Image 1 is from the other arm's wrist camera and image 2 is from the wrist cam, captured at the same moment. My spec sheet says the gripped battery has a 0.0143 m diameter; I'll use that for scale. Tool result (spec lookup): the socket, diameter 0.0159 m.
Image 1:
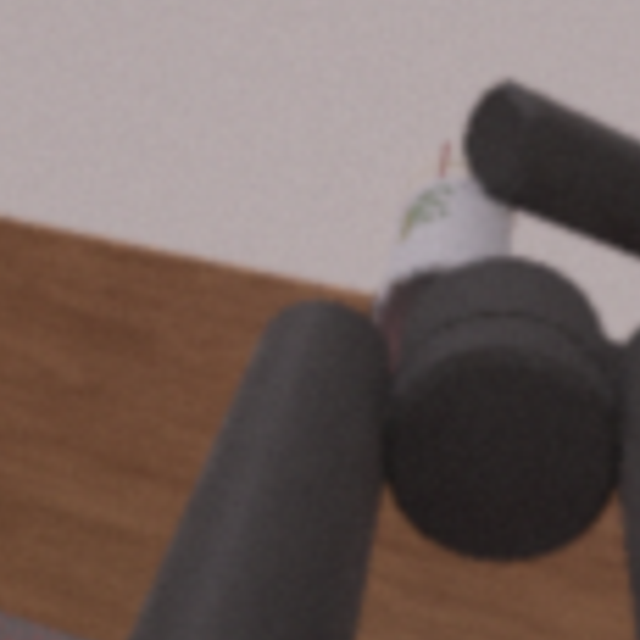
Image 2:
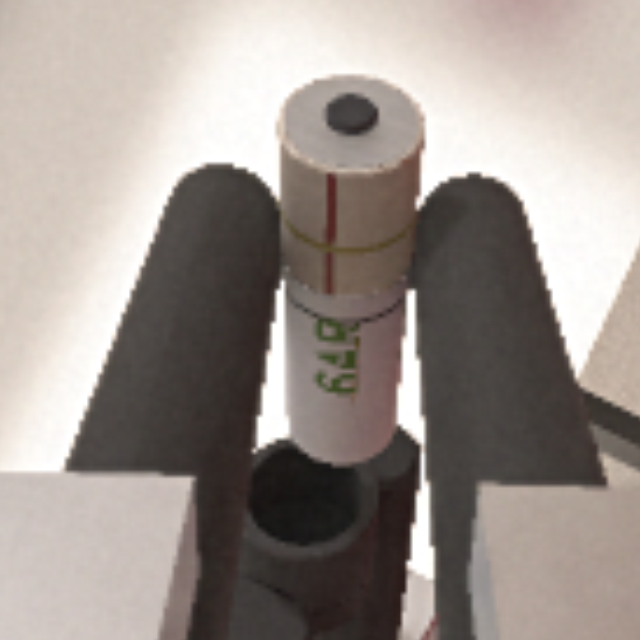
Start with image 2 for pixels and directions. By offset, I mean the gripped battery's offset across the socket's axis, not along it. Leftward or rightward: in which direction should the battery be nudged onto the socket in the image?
Leftward
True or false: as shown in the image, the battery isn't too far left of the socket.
True
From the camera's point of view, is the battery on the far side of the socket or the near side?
The far side
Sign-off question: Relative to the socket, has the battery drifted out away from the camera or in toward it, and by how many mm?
Out away from the camera, 4.9 mm
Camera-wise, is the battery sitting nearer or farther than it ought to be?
farther
